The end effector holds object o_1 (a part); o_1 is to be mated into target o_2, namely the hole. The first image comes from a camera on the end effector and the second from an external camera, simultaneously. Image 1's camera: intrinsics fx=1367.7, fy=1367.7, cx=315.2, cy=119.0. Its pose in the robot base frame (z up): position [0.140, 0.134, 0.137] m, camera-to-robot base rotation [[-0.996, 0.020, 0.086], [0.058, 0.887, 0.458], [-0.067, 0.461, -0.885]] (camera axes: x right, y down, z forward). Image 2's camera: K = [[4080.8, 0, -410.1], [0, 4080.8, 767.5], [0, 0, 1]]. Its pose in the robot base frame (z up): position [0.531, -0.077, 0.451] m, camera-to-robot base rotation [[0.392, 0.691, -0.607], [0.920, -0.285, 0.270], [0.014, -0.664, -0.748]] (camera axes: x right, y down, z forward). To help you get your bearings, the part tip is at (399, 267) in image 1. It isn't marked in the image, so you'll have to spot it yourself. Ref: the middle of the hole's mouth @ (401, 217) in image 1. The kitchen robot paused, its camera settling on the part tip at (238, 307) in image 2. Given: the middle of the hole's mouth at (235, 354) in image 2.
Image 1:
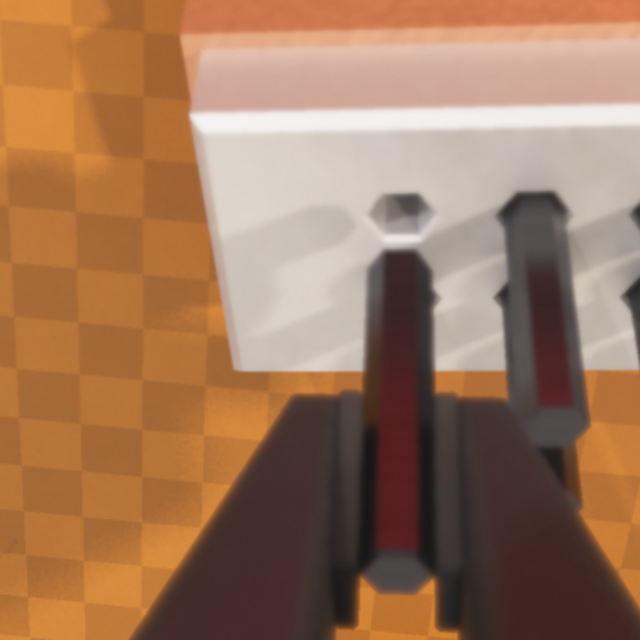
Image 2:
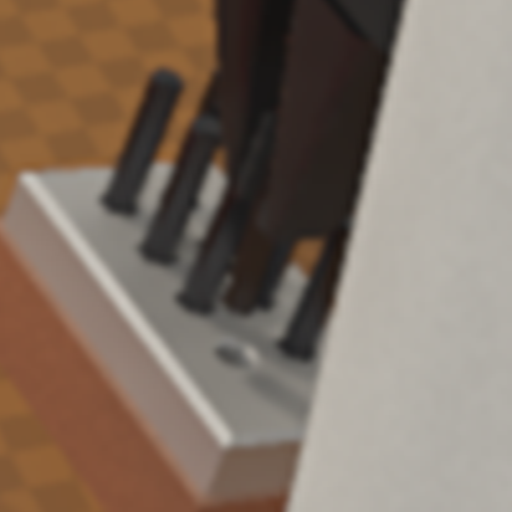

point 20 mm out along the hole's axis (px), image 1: (400, 383)
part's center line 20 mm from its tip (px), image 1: (398, 443)
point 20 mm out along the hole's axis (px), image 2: (279, 251)
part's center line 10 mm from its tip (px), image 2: (256, 255)
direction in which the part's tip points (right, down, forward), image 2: [-0.17, 0.70, 0.69]
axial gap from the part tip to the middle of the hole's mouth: 9.5 mm
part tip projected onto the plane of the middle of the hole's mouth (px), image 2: (217, 355)
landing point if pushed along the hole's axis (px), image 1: (400, 193)
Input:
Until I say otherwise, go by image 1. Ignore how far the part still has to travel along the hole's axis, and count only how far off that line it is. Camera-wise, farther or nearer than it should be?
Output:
Nearer
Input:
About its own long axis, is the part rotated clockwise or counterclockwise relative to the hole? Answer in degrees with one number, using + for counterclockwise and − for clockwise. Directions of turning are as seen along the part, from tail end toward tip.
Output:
-2.1
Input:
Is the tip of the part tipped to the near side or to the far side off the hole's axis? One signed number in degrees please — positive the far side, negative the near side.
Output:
+3.7
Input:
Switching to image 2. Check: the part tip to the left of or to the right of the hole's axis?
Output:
left
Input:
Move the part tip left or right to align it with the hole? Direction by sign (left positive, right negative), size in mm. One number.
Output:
-2.4
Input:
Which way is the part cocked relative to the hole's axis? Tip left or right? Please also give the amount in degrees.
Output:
2.8 degrees right
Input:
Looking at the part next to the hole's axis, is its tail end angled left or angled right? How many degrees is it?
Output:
2.8 degrees left
